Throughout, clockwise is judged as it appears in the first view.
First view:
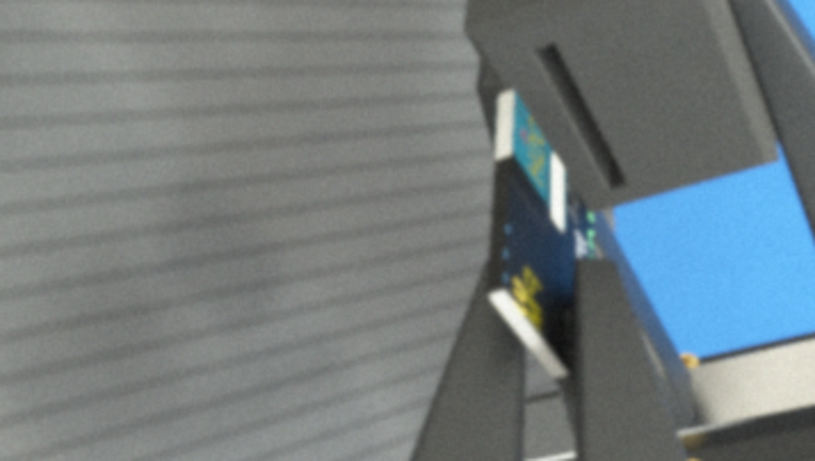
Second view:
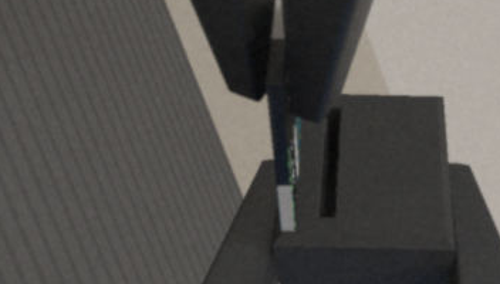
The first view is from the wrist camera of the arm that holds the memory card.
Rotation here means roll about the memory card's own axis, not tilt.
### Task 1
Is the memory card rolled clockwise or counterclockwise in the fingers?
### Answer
Counterclockwise

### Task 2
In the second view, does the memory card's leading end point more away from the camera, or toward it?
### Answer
Away
